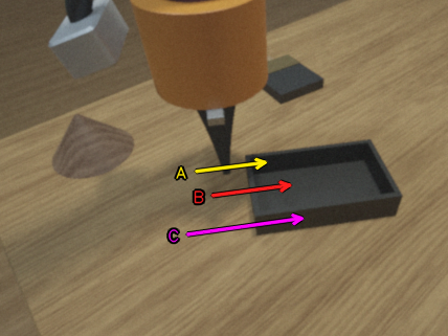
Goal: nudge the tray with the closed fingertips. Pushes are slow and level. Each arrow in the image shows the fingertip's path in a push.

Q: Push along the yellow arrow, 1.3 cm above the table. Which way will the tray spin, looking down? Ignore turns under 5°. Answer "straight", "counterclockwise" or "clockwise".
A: clockwise
